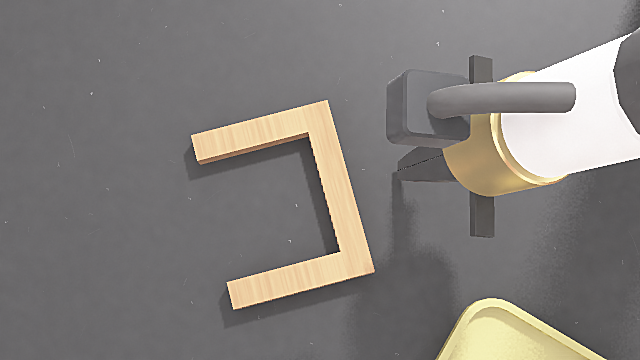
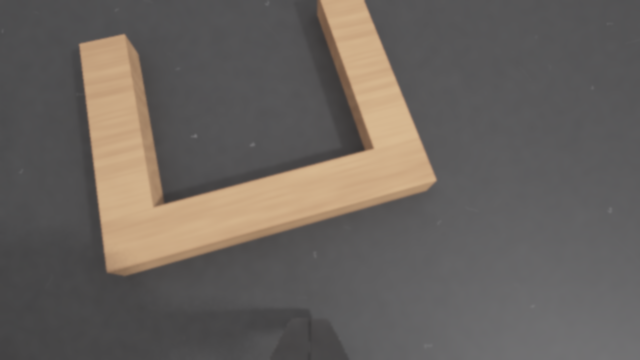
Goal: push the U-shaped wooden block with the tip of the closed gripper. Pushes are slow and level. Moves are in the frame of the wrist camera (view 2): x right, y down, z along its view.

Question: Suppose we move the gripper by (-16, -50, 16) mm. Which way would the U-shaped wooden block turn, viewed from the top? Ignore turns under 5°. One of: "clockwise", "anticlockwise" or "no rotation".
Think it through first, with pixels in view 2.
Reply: The push goes from (309, 323) to (269, 179).
In view 2, it goes mostly up.
The center of mass is at (258, 142).
The push's line passes through the center of mass.
Pushing up, through the center of mass, slides it with almost no turn.
Answer: no rotation
